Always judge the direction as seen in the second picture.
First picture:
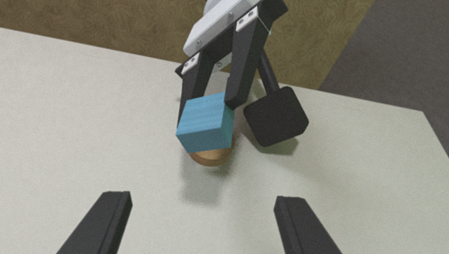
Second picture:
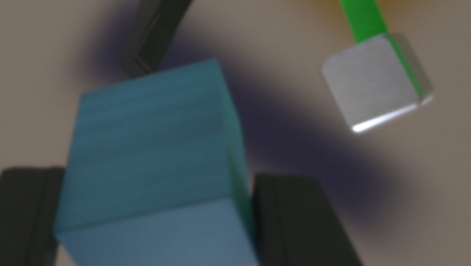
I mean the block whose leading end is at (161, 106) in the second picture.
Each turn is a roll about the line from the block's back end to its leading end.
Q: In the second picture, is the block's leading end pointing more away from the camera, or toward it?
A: Away

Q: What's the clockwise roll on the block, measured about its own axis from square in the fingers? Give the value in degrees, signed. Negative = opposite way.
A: -20

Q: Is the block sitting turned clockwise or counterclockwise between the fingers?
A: Counterclockwise

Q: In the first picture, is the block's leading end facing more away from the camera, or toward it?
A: Toward
